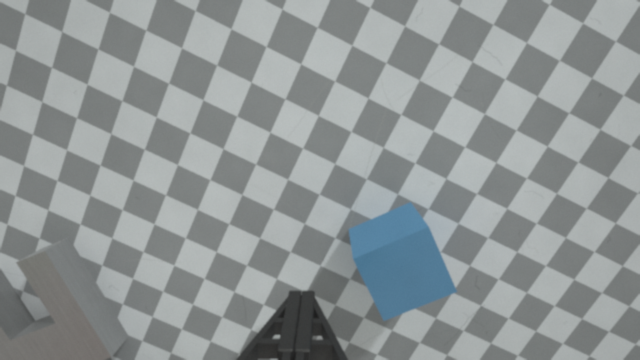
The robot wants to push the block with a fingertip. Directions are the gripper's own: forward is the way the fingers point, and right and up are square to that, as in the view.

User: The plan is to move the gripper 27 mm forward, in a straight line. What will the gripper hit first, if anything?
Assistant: The table

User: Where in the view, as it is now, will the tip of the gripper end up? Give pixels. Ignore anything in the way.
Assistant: (306, 267)

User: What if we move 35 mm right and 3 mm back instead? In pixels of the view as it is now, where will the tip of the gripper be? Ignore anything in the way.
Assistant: (389, 304)

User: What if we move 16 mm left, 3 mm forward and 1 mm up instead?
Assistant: (264, 291)
